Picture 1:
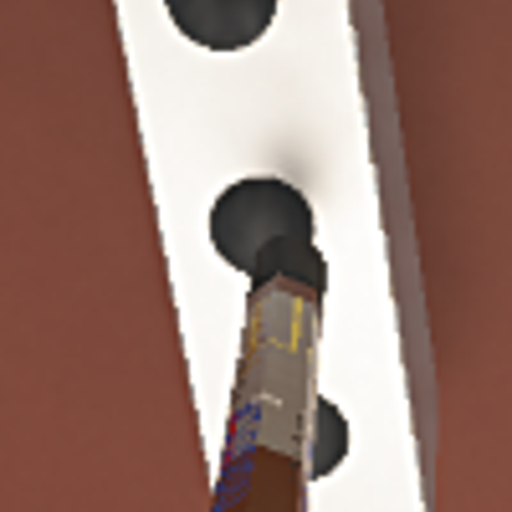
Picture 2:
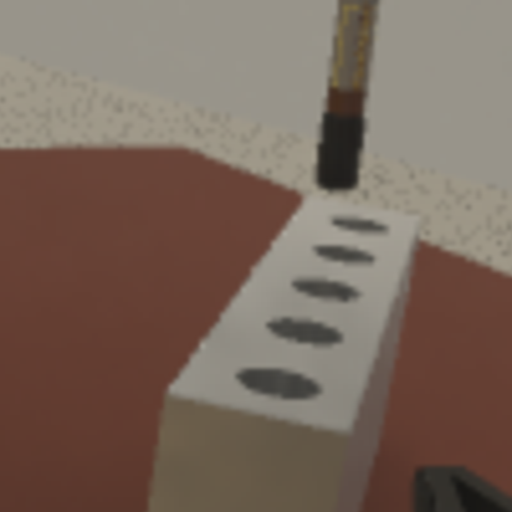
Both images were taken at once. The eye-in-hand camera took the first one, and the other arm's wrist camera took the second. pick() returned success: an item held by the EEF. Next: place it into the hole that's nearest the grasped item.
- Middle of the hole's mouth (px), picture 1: [262, 227]
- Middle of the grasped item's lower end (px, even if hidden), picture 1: [290, 267]
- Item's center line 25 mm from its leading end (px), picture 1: [280, 346]
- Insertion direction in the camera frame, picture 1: [-0.02, -0.49, 0.87]
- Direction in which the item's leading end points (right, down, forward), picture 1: [-0.05, -0.43, 0.90]
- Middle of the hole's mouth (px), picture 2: [344, 254]
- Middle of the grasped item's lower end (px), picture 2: [335, 187]
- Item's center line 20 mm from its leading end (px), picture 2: [348, 83]
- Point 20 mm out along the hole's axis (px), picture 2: [362, 151]
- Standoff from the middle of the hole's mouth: 12 mm
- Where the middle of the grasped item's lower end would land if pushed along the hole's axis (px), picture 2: [324, 250]
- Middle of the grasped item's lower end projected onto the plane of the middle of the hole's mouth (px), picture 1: [297, 227]

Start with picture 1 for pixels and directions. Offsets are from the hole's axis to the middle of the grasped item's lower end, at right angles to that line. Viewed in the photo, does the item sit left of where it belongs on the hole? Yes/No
No

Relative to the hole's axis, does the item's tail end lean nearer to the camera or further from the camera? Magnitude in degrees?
4° nearer

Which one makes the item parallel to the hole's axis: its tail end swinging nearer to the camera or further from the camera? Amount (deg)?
4° further

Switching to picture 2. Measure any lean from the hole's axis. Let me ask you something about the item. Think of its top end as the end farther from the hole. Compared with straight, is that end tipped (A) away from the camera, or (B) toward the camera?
B

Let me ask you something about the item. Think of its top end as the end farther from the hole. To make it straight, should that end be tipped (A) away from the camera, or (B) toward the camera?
A
